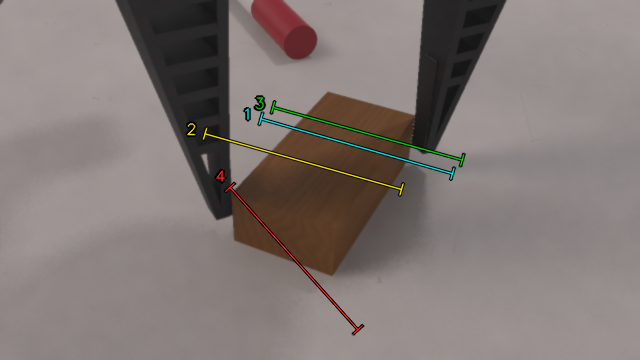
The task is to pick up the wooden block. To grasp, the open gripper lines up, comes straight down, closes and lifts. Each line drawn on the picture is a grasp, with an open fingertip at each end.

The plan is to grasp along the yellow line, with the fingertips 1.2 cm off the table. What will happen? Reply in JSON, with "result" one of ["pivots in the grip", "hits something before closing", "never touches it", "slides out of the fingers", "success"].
{"result": "success"}

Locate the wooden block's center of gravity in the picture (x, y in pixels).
(329, 174)
